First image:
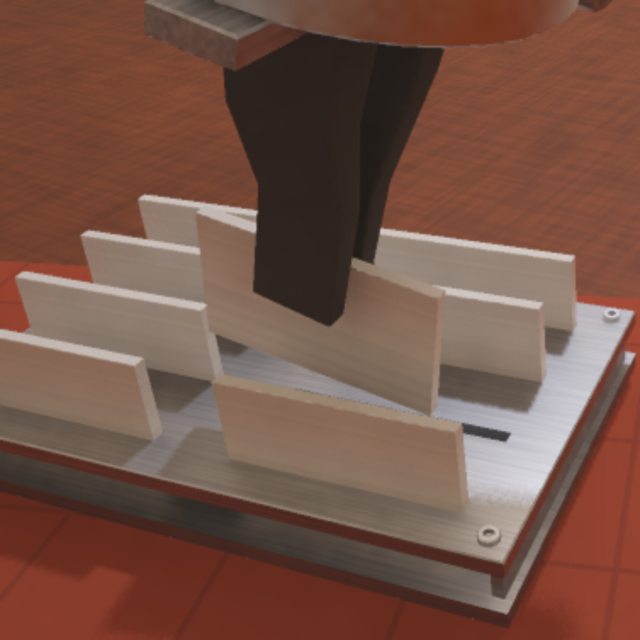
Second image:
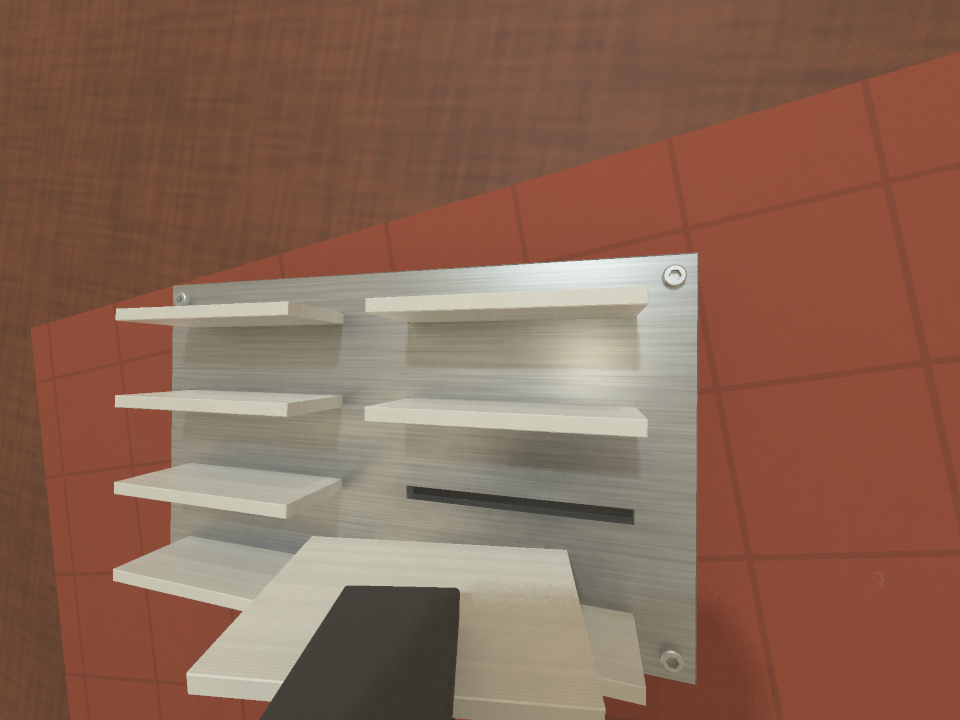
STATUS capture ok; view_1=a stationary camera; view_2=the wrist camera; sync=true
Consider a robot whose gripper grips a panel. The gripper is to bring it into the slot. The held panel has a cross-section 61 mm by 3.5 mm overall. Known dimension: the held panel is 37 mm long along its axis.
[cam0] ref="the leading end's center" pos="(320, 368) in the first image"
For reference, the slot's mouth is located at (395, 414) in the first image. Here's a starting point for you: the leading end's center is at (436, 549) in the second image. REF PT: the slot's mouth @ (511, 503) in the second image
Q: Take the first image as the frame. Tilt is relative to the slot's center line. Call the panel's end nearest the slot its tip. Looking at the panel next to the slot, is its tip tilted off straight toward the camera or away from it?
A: Its tip is tilted off away from the camera.

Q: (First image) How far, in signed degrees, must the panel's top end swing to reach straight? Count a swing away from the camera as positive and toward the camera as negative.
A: +11°

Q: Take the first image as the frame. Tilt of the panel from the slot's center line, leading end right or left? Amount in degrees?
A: Left, 6°

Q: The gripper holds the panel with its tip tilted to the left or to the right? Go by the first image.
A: The tip is tilted to the left.

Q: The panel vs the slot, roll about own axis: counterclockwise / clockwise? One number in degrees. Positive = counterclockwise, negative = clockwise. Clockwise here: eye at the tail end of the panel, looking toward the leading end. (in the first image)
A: -1

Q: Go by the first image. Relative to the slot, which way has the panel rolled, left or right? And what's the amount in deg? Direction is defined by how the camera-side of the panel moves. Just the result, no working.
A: Left, 1°
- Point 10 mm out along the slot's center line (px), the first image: (391, 381)
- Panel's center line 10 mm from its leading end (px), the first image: (319, 338)
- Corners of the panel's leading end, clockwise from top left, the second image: (312, 535), (566, 549), (566, 563), (313, 549)
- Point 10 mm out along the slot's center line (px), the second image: (502, 518)
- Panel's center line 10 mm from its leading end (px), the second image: (427, 577)
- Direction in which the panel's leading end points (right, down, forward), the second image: [0.08, -0.10, 0.99]
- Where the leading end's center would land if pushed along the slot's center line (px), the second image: (457, 523)
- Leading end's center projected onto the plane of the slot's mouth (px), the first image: (328, 419)
